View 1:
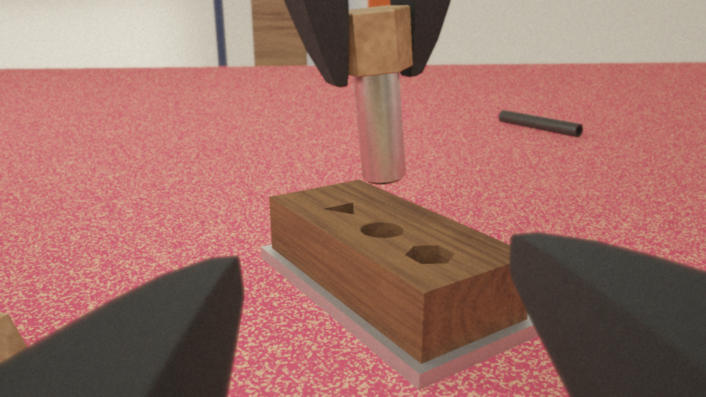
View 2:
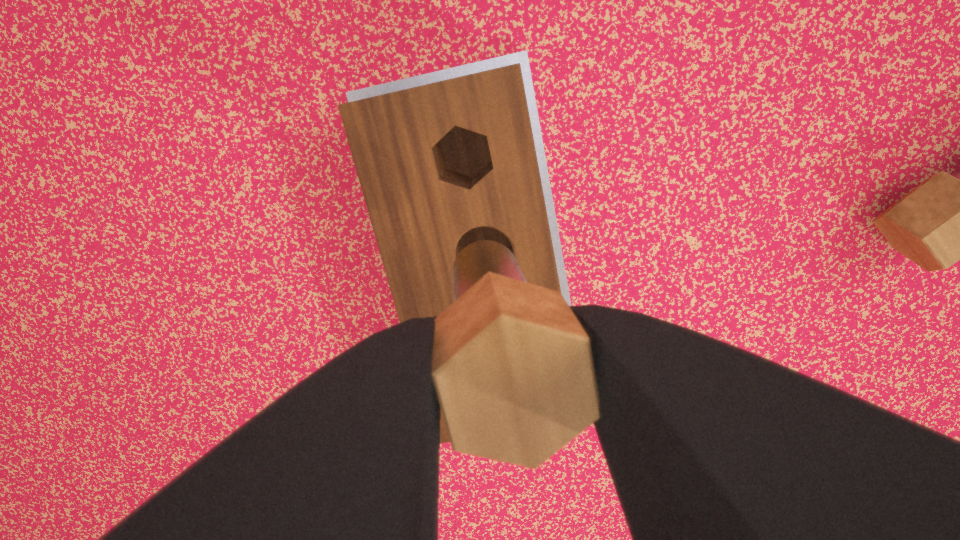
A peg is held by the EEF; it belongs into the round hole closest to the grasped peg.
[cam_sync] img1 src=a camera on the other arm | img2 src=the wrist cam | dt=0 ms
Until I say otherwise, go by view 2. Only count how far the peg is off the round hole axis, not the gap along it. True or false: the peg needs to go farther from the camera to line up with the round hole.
True
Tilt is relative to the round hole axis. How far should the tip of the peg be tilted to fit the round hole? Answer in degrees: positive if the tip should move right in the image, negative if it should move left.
+6°
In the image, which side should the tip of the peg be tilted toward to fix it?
Right
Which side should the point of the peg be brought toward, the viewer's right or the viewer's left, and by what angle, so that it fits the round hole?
The viewer's right, 6°
